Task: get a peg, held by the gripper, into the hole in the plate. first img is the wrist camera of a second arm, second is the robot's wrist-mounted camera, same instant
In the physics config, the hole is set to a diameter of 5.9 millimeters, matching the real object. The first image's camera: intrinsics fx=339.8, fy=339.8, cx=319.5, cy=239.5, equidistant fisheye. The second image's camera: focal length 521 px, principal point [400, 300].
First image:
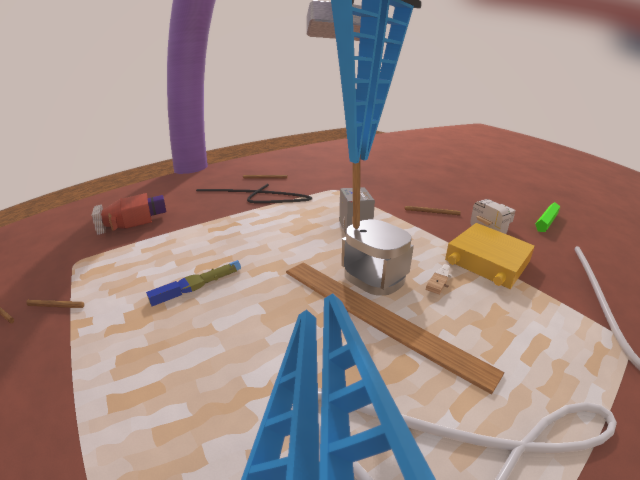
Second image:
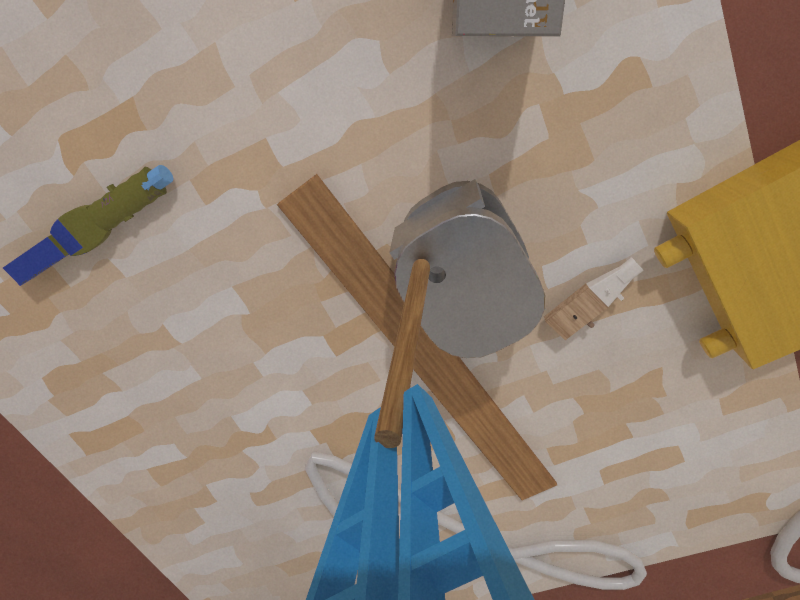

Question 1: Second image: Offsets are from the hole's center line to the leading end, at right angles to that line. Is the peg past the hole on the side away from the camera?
No
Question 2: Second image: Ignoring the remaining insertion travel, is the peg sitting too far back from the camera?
No.
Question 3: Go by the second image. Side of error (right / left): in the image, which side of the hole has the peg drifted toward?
Left
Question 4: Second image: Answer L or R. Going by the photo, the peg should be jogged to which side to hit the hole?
R
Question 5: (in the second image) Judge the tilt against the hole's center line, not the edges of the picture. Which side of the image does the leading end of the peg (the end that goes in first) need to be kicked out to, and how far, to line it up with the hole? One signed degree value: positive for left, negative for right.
4°
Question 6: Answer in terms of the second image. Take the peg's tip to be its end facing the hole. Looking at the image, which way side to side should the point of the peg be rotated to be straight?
Left
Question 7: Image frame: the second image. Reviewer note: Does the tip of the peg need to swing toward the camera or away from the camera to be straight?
The tip needs to swing 8° away from the camera.
